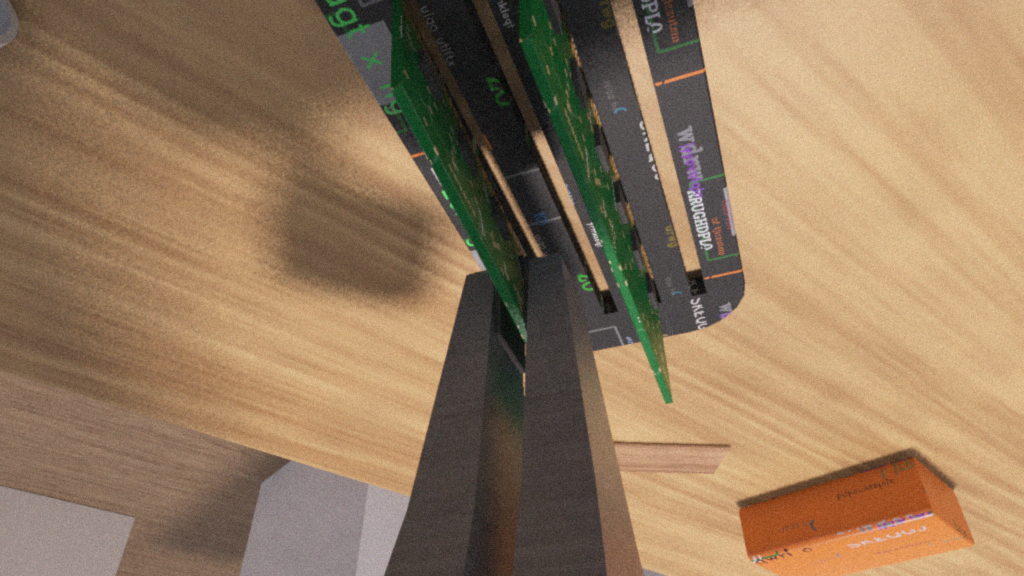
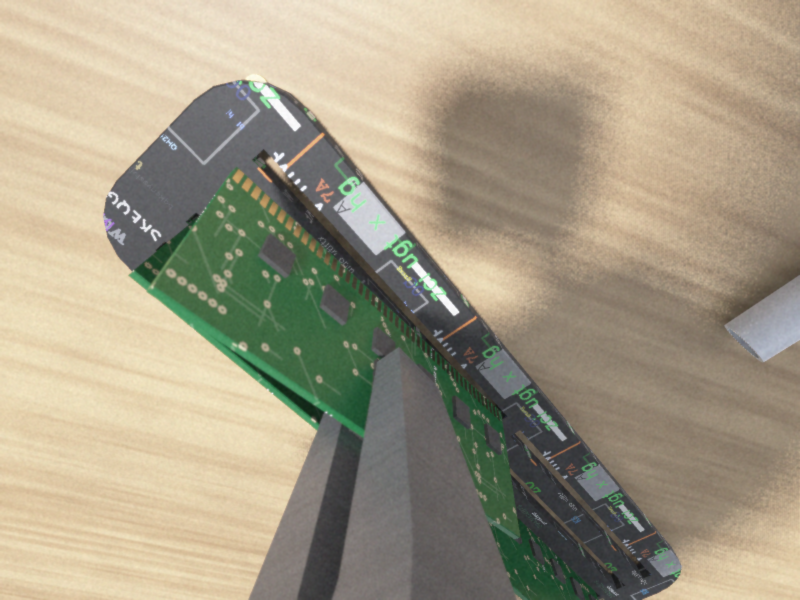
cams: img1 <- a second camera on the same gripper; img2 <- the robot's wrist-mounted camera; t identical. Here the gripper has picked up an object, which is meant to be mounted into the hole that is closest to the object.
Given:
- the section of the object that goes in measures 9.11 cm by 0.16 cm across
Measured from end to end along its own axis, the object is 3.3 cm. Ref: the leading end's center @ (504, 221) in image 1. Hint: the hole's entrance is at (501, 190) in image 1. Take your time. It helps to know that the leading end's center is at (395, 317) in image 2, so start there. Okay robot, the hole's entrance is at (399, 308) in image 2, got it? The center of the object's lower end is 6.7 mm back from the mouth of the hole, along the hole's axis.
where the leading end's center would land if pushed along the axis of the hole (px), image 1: (504, 197)
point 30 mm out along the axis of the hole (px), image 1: (499, 312)
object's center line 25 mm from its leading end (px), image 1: (521, 305)
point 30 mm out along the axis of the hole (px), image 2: (403, 388)
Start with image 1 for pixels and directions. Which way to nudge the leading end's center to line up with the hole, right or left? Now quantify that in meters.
left, 0.001 m
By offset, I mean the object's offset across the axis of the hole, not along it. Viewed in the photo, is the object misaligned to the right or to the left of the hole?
Right
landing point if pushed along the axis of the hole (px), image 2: (395, 303)
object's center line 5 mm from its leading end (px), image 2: (394, 333)
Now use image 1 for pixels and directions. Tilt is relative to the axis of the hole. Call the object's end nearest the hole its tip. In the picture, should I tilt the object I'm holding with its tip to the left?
No
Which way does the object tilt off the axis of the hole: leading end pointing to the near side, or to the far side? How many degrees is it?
far side, 12 deg
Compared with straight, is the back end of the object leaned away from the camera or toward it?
Toward the camera
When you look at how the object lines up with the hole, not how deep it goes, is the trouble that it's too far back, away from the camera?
Yes
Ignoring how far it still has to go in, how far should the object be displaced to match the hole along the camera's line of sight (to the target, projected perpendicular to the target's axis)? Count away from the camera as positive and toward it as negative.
-2 mm
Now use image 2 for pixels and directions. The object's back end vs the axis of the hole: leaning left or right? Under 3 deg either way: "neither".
left
